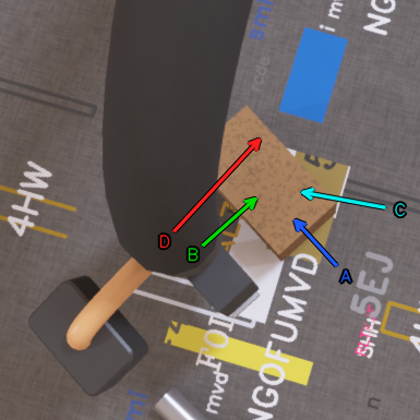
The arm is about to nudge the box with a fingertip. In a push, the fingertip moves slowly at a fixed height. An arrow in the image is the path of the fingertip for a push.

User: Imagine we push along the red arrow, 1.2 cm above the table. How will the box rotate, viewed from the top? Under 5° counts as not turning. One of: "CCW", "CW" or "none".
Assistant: CW
